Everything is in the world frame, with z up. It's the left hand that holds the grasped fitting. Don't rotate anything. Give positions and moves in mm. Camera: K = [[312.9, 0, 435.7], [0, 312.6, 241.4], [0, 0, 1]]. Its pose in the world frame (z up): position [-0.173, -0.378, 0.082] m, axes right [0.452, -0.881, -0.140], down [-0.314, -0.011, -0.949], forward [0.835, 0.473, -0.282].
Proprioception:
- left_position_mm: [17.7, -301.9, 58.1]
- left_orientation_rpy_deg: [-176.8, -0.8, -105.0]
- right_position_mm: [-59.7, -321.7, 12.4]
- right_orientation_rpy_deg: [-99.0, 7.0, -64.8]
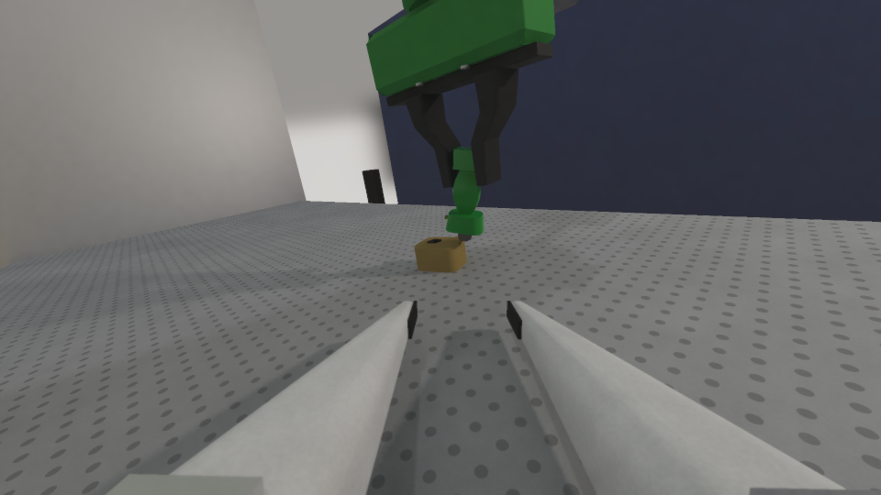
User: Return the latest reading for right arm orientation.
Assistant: [-99.0, 7.0, -64.8]
